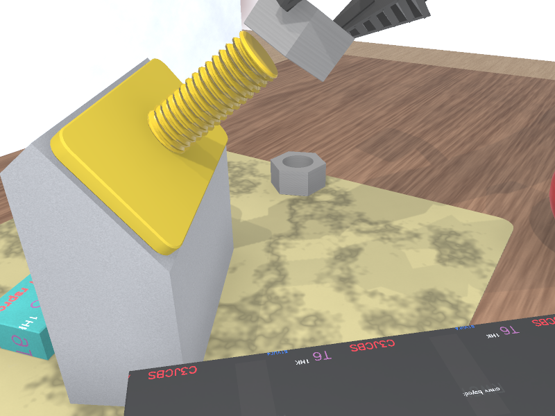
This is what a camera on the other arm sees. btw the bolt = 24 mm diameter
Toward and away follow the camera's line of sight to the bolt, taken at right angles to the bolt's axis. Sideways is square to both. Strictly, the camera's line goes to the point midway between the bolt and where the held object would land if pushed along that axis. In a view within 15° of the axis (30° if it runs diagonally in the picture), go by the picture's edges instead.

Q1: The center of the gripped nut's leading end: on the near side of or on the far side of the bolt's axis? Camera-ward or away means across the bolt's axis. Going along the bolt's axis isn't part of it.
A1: far side
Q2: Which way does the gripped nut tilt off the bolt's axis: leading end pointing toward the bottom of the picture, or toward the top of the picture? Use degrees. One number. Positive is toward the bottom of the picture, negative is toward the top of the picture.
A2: 15.5
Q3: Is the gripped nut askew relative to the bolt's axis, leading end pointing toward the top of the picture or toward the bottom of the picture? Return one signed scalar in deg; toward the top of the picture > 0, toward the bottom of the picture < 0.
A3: -15.5
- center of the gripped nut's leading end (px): [283, 50]
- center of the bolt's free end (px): [260, 53]
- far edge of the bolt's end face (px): [265, 49]
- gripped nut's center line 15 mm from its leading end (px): [305, 18]
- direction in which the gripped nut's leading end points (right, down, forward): [-0.58, 0.75, 0.31]
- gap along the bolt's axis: 7.4 mm
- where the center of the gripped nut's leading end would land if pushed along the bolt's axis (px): [269, 61]
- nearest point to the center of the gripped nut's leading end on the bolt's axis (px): [274, 41]
